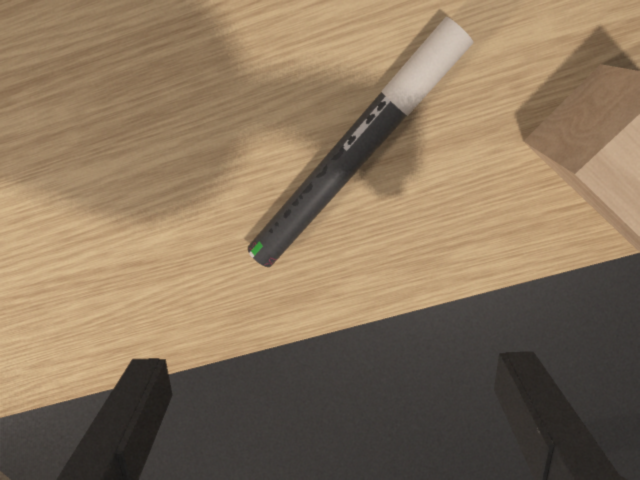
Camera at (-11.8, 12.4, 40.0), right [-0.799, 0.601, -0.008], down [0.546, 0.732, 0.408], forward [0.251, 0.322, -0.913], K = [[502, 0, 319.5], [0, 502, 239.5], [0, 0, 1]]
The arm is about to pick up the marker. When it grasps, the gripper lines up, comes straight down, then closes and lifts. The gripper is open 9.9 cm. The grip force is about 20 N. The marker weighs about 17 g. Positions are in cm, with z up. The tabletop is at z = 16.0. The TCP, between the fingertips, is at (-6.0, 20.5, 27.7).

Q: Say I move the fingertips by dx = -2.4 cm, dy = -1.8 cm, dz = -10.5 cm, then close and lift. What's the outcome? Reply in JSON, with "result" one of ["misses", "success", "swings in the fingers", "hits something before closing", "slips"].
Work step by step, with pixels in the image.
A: Open fingertips: (243, 182) and (453, 177)
Their height above the table: 1.3 cm
Way in: clear.
The fingers overlap it by 0.3 cm from their tips.
They meet a corner or a slope.
That's too steep for friction to hold.
Answer: {"result": "slips"}
